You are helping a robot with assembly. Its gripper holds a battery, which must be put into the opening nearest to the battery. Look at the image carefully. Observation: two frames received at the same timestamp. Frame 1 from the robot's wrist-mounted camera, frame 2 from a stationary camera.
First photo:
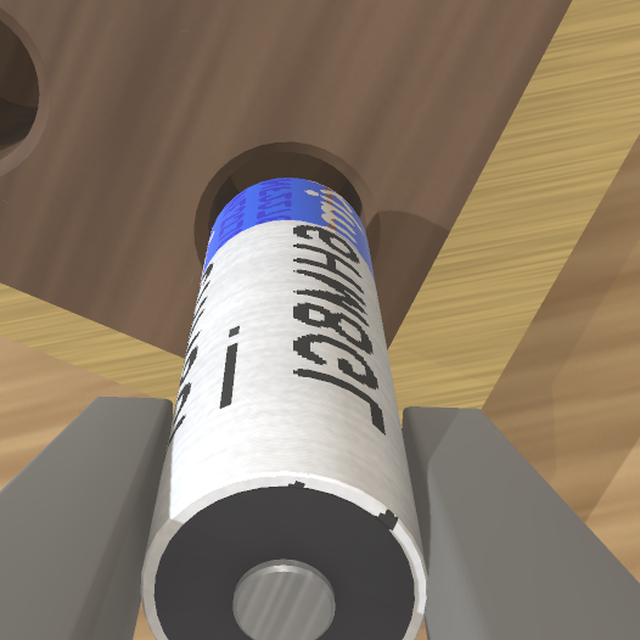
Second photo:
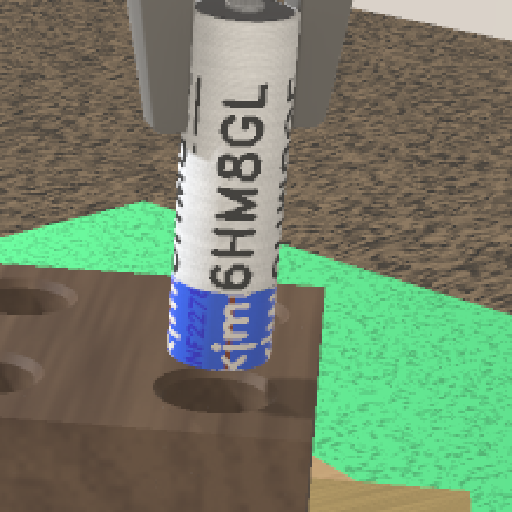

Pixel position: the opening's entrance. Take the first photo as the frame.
(286, 233)
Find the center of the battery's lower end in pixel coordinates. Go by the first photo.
(288, 253)
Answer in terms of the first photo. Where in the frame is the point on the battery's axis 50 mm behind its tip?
(285, 453)
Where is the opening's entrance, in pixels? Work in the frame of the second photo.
(215, 389)
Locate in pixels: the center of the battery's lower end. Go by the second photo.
(219, 351)
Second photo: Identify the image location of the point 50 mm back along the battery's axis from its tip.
(237, 112)
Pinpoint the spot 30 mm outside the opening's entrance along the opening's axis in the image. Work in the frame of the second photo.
(223, 249)
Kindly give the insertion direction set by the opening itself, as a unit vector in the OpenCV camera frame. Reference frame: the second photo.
[-0.04, 0.92, 0.38]
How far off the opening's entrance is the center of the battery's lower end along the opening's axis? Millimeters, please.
8.3 mm
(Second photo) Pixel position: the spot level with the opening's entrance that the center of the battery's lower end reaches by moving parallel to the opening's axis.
(216, 389)
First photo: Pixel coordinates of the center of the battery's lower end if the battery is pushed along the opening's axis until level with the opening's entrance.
(288, 234)
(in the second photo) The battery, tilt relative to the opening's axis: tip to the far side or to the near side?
Far side
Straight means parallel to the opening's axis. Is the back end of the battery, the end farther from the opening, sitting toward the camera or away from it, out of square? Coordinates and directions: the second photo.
Toward the camera
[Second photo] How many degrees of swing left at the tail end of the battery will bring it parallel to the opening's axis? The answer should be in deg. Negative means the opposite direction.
1
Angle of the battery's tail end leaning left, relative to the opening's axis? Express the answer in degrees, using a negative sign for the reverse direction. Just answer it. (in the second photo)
-1
